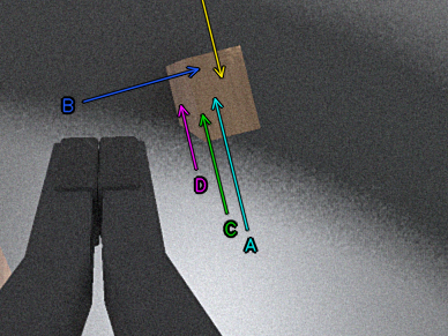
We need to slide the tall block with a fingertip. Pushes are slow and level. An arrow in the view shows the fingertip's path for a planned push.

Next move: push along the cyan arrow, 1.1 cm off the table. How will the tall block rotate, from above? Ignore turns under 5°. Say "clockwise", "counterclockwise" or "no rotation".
counterclockwise
